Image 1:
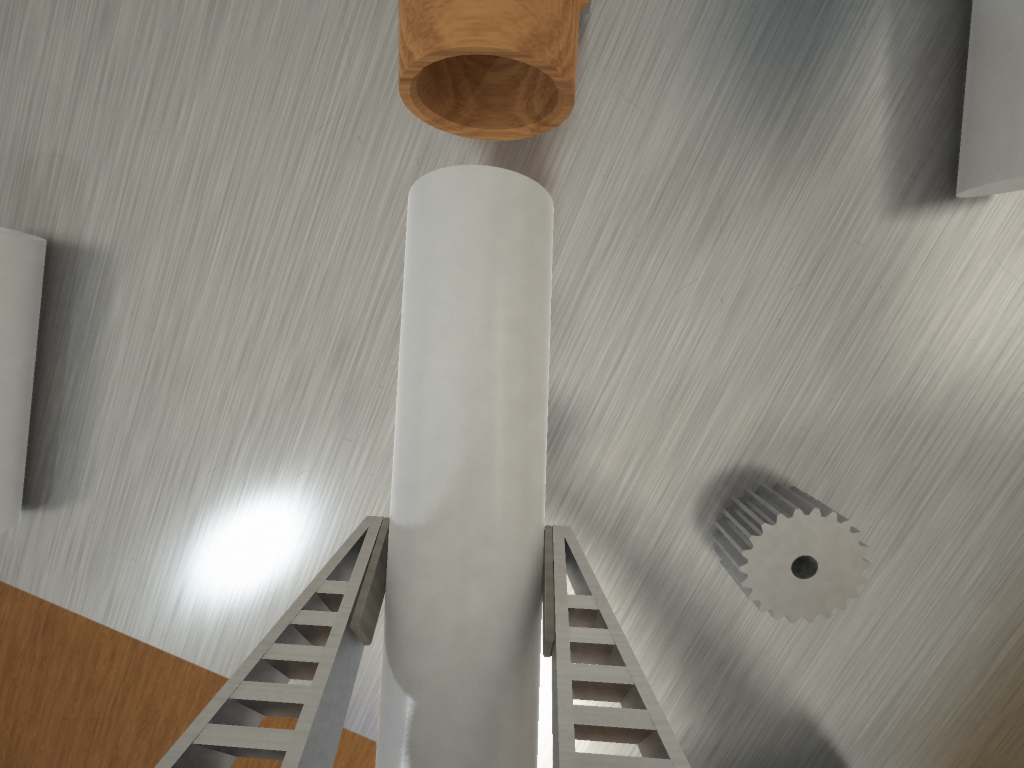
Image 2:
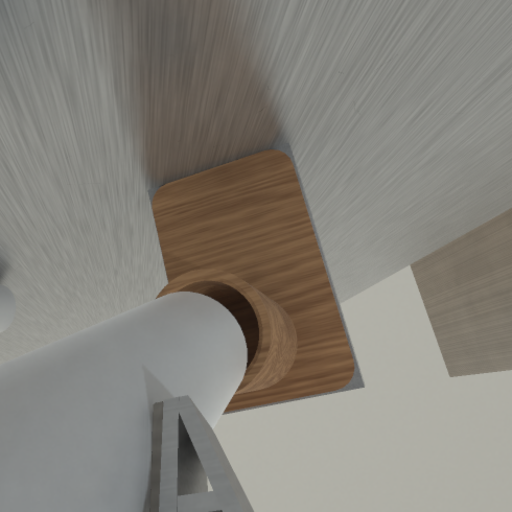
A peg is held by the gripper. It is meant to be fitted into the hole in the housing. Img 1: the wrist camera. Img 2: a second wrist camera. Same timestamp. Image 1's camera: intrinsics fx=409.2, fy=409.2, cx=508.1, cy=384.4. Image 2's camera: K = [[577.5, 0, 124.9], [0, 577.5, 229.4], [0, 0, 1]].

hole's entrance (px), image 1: (487,103)
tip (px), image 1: (481,208)
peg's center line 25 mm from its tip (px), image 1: (476,326)
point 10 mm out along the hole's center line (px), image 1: (486,153)
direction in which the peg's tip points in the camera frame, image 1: [0.04, -1.00, 0.08]
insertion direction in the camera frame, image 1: [0.04, -0.99, -0.16]
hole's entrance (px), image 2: (205,332)
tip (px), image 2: (186,351)
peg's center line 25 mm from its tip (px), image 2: (157,376)
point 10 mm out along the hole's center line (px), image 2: (196,330)
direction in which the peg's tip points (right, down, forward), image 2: [0.34, -0.01, 0.94]
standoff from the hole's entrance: 23.2 mm
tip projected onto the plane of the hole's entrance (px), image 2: (210,353)
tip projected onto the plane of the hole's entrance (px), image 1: (485,87)
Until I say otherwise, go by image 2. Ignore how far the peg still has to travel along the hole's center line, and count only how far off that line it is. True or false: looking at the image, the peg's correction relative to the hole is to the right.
False
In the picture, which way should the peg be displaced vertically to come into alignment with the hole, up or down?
Up
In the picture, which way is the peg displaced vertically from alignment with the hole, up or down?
Down
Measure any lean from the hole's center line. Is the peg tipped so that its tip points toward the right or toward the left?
Its tip points toward the left.
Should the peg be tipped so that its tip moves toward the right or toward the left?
Its tip should move toward the right.
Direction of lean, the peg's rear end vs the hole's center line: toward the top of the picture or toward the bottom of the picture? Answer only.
down
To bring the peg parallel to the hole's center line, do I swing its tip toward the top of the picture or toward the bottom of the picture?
down
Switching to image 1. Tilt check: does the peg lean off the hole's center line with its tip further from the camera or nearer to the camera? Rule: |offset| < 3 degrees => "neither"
further
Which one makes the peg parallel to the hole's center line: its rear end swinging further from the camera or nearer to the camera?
further
